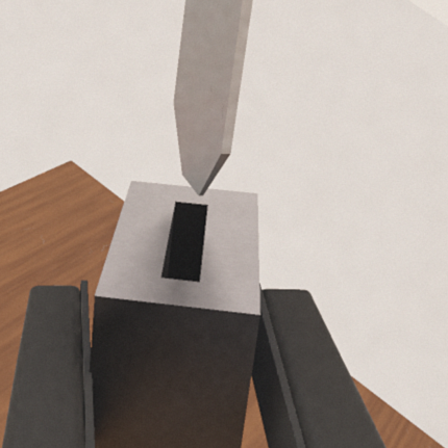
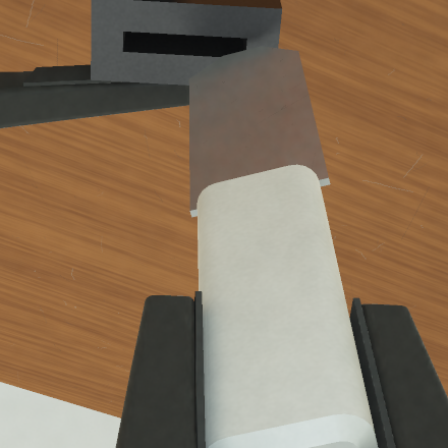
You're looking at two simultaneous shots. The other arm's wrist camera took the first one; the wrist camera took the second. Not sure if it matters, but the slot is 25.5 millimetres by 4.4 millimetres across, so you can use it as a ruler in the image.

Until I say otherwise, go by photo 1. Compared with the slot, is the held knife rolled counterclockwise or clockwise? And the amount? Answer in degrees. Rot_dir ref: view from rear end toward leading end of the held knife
Counterclockwise, 18°

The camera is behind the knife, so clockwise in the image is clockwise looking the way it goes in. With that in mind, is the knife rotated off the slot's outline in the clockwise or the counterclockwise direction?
It's rotated off in the counterclockwise direction.

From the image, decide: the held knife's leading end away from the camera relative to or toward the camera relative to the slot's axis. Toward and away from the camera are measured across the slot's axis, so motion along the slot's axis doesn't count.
Away

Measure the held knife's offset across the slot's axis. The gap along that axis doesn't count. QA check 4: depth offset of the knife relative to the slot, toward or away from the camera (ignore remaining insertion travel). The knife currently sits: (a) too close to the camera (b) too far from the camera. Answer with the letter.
b

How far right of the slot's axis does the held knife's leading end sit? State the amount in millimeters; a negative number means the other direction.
0.0

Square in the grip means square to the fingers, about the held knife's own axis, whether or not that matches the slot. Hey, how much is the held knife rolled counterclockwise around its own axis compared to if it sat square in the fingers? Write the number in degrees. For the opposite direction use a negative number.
18

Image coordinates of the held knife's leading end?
[192, 185]

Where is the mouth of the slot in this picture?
[186, 238]

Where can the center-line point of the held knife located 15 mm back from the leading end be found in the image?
[206, 72]

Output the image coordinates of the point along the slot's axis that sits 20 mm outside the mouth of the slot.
[203, 76]

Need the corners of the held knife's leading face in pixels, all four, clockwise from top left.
[182, 174], [186, 174], [203, 196], [198, 196]

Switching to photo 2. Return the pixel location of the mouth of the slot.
[184, 45]

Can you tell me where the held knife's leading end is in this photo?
[242, 52]

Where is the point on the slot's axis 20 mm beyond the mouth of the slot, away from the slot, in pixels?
[184, 82]

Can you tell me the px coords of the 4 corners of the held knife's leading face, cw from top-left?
[222, 55], [261, 46], [261, 48], [223, 58]

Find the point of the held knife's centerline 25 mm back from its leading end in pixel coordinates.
[248, 103]

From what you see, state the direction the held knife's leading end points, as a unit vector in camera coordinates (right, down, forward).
[-0.02, -0.56, 0.83]

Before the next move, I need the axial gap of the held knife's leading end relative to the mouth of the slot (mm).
2.8 mm

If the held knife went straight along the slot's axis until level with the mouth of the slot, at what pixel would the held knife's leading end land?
[241, 47]

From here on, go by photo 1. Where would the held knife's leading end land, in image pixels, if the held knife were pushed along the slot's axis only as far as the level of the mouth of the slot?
[190, 205]
